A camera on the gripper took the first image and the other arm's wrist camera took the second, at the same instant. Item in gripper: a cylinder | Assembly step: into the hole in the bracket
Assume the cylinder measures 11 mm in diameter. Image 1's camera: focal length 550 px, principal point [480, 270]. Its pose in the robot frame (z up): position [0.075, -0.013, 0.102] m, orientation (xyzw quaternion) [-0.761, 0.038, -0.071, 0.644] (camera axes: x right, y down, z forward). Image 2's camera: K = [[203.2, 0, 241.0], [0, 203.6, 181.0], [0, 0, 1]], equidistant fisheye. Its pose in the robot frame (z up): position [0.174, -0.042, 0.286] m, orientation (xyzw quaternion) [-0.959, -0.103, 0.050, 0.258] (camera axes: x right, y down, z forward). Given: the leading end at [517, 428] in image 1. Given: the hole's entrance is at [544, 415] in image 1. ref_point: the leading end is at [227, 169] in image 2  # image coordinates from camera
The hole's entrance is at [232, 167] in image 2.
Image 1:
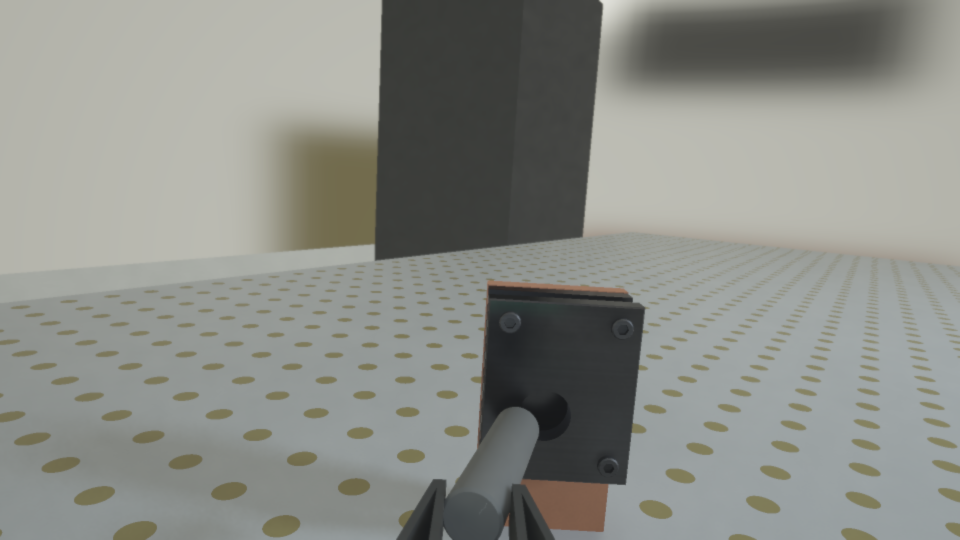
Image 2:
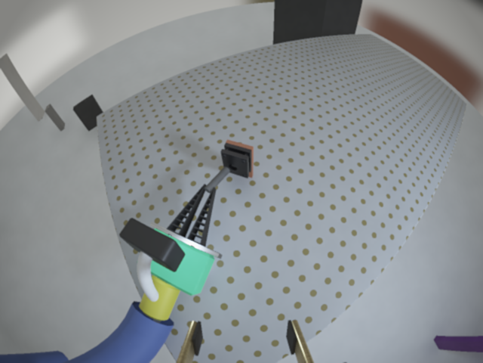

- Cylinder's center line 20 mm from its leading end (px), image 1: [500, 461]
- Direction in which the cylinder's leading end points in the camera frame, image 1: [0.24, -0.07, 0.97]
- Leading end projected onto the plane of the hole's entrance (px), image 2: [228, 166]
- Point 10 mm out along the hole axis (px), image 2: [230, 173]
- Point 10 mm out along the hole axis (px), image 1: [548, 433]
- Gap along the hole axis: 5 mm
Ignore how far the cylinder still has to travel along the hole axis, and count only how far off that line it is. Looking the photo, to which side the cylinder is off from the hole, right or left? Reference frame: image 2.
Left
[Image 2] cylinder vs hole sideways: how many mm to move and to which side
6 mm, right
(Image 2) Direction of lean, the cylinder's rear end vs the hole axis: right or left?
Left
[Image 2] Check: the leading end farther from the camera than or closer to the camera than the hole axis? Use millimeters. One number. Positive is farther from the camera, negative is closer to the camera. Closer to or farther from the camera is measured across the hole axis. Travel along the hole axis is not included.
+4
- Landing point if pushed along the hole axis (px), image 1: [516, 419]
